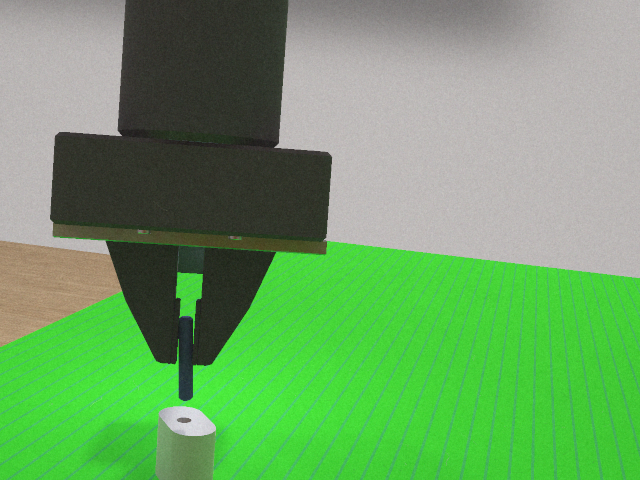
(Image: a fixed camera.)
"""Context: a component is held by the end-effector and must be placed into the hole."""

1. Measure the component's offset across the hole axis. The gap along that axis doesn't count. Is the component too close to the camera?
Yes.
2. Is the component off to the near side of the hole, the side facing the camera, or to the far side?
near
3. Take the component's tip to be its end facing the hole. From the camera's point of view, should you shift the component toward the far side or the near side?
The far side
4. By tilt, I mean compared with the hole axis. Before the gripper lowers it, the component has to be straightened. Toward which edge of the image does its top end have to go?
Right
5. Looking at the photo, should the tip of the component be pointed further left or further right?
It should be pointed further left.
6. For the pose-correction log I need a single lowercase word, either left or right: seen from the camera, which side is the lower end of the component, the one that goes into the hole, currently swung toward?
right
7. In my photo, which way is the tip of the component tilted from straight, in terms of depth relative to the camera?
Toward the camera
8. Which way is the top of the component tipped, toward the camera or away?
away
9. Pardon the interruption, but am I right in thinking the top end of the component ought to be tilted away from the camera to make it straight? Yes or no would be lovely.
No
